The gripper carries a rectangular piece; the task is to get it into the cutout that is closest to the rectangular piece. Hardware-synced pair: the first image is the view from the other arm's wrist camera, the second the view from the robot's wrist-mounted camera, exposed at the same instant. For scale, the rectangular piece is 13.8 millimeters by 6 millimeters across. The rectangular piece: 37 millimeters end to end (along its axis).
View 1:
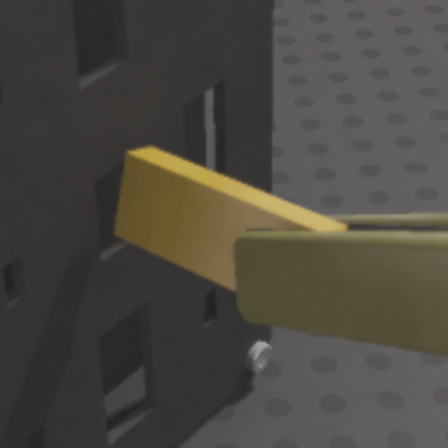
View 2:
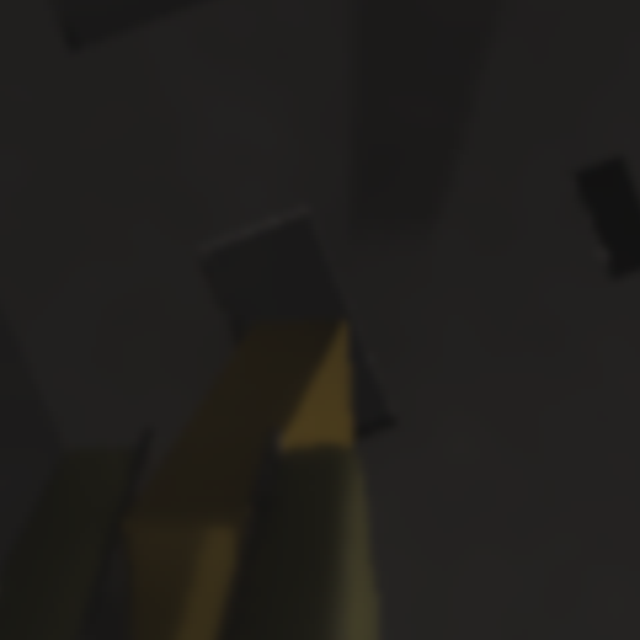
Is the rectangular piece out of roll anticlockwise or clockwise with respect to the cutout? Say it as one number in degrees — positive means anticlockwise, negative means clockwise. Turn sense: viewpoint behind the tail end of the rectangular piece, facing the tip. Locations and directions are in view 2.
-20
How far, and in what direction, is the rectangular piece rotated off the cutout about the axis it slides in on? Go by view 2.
20 degrees clockwise
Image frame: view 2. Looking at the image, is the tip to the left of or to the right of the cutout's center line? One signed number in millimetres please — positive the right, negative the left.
1
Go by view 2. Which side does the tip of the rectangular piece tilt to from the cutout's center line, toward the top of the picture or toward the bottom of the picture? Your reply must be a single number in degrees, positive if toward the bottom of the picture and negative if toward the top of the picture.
-2
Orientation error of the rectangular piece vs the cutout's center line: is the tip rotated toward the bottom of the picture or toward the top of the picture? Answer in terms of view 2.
up
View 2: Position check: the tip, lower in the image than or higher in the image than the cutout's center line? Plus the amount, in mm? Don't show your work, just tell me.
lower, 5 mm
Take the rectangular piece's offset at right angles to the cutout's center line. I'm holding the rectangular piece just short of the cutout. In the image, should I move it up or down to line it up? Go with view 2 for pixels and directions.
up
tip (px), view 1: [130, 190]
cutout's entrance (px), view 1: [115, 210]
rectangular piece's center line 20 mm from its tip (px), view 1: [230, 233]
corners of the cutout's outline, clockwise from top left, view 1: [95, 182], [128, 160], [133, 237], [102, 259]
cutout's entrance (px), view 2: [298, 338]
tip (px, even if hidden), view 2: [306, 420]
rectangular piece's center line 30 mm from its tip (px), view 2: [218, 594]
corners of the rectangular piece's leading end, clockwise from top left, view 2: [261, 326], [340, 324], [350, 512], [273, 514]
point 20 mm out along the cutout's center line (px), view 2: [240, 421]
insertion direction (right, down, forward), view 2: [-0.02, -0.17, 0.99]
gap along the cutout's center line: 3 mm
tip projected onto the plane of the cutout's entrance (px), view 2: [313, 408]
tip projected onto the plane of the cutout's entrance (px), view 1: [117, 183]
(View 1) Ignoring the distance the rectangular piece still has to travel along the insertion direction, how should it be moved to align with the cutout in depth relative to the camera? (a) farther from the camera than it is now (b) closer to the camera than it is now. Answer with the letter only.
a
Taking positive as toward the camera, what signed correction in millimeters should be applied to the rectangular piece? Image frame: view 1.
-3 mm
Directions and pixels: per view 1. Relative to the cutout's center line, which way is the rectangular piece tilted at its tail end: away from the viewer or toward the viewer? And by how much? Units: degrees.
toward, 1 degree
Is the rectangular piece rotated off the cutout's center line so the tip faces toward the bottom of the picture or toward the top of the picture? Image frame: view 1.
down
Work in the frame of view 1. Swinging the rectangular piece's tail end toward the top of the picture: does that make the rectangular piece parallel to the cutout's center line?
no
